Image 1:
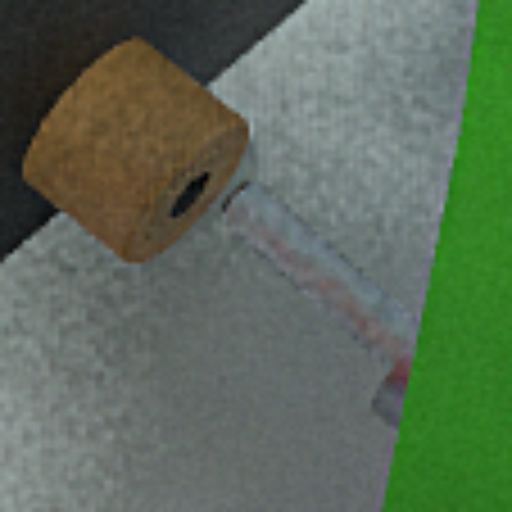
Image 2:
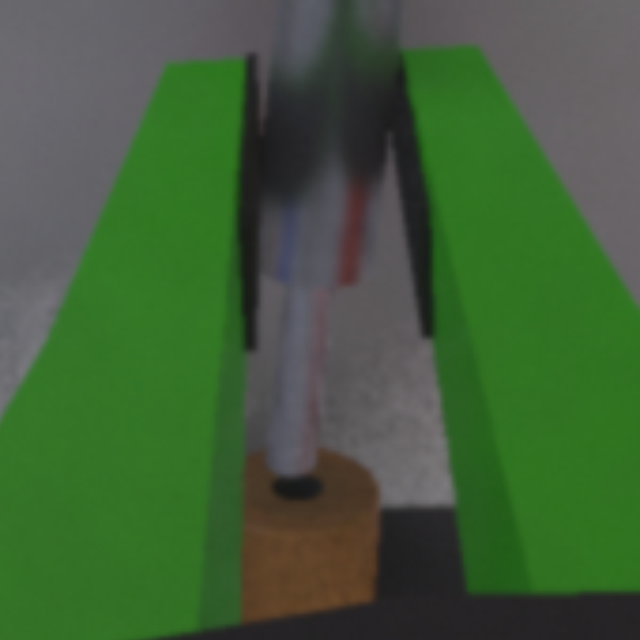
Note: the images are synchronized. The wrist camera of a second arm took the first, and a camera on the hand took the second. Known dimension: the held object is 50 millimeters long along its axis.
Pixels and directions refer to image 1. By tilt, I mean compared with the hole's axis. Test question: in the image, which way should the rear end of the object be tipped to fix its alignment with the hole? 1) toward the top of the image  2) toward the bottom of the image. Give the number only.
1

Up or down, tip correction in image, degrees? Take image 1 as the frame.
Down 3°

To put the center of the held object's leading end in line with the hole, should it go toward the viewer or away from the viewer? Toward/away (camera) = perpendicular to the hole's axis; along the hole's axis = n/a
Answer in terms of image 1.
Away

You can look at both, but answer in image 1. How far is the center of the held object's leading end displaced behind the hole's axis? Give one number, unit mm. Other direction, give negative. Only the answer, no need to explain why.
-2

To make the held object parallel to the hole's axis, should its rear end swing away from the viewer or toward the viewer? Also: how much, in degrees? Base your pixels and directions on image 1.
Away, 2 degrees

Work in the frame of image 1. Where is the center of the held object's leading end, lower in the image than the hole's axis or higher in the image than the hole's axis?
Higher

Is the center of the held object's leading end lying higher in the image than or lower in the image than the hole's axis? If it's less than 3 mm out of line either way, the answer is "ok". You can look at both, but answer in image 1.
ok
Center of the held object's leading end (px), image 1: (235, 196)
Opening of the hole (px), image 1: (189, 194)
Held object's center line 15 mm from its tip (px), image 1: (389, 332)
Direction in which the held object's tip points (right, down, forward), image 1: [-0.62, -0.64, 0.45]
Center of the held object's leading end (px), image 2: (289, 468)
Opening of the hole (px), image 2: (297, 487)
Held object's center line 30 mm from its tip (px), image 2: (328, 117)
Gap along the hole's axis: 3 mm
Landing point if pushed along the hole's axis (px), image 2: (287, 503)
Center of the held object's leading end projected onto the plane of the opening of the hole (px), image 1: (202, 170)

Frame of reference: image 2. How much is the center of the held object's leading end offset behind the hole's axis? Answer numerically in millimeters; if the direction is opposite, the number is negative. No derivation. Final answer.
-2
